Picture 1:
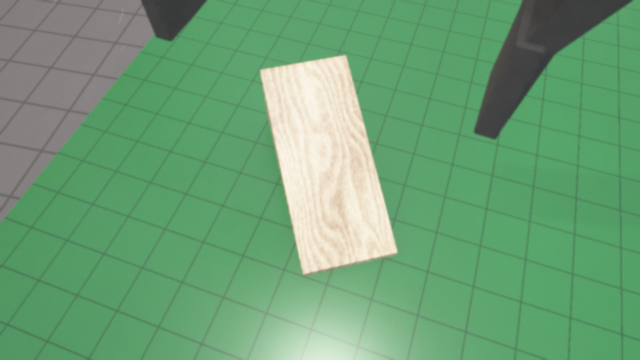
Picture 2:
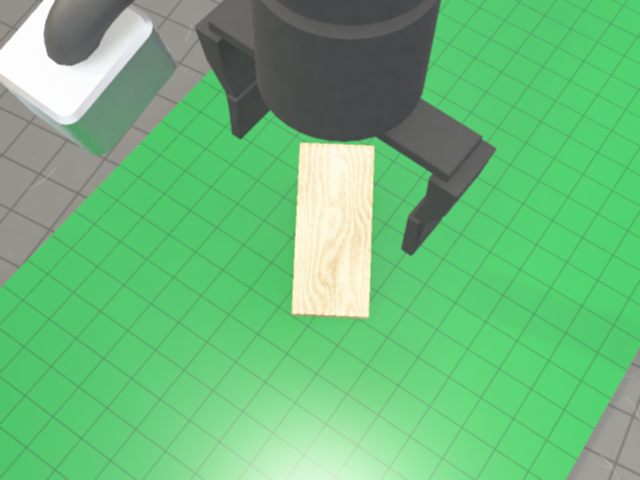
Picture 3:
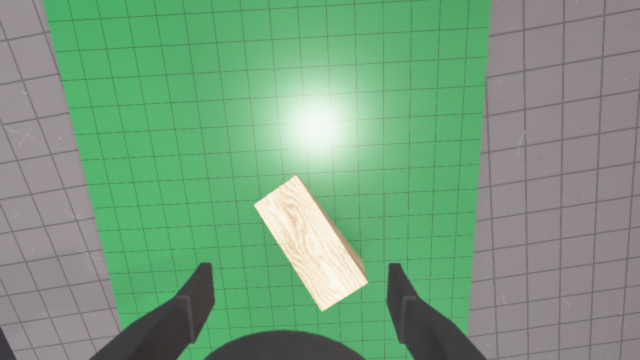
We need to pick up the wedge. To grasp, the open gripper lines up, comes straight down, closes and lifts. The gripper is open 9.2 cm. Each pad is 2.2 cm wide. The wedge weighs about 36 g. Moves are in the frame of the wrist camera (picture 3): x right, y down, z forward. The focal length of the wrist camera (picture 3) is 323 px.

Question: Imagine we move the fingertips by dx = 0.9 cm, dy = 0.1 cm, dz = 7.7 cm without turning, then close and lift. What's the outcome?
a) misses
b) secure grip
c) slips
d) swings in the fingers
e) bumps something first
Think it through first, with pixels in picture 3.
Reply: Open fingertips: [258, 252] and [378, 252]
Their height above the table: 0.5 cm
Way in: clear.
The fingers overlap it by 2.6 cm from their tips.
Width at the pads: 6.2 cm
Once gripped, the pads press on it head-on.
Weight: about 36 g
Center of mass: [318, 250], 0.7 cm horizontally from the middle of where it's gripped
The pads can hold that.
Answer: b
